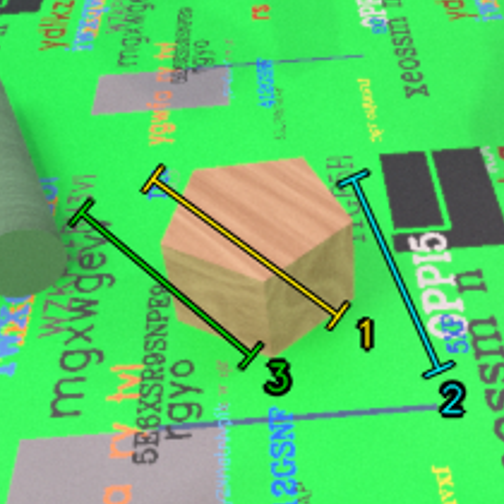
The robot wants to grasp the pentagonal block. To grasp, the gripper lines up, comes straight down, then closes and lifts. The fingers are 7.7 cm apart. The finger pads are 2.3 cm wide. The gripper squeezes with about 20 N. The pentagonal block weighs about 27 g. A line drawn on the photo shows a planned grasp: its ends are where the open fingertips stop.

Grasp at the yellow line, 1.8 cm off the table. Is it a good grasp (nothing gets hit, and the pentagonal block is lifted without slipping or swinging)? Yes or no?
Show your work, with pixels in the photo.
Open fingertips: [153, 179] and [338, 315]
Way in: clear.
The fingers overlap it by 1.0 cm from their tips.
Width at the pads: 4.5 cm
Once gripped, the pads press on it head-on.
Weight: about 27 g
Center of mass: [259, 252], 0.4 cm horizontally from the middle of where it's gripped
The pads can hold that.
Answer: Yes
